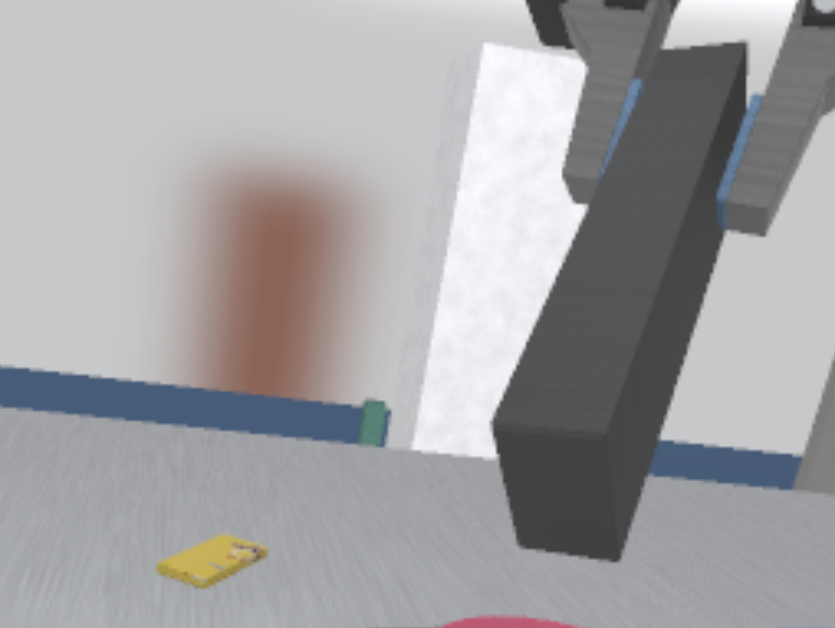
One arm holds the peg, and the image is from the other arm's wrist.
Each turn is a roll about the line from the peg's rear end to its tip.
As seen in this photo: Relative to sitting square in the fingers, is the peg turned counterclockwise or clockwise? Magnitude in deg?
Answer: 10 degrees counterclockwise
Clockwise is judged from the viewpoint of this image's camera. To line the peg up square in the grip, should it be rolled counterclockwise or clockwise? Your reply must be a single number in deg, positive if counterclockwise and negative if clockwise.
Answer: -10
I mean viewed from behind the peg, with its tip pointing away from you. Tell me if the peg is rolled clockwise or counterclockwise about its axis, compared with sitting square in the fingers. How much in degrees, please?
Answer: 10 degrees clockwise
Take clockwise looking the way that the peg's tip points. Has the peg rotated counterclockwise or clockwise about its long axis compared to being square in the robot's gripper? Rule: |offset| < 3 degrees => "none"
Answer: clockwise
